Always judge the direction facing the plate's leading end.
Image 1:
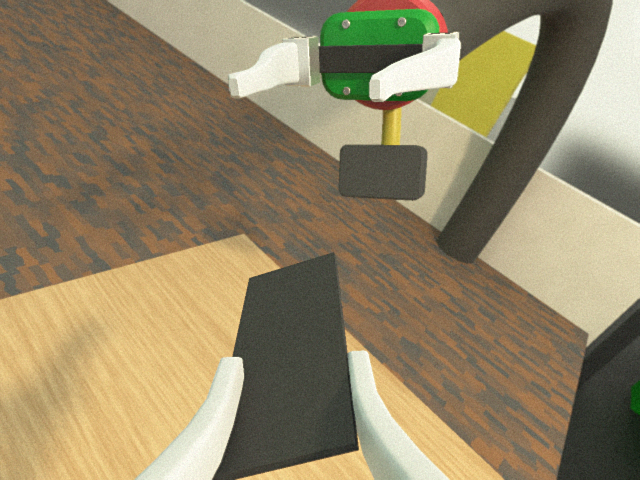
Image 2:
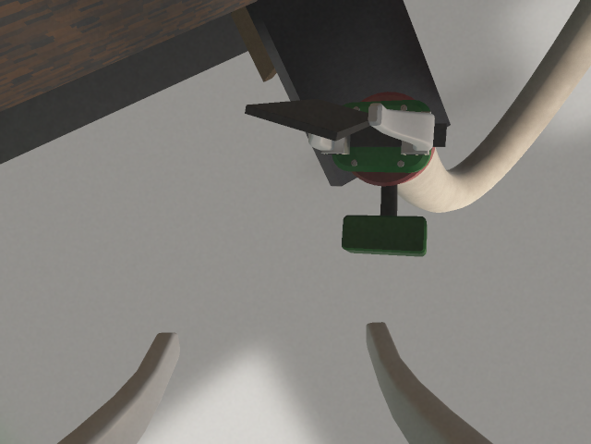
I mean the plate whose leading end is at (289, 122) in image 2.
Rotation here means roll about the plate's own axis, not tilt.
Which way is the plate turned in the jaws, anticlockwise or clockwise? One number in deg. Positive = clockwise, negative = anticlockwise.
+17
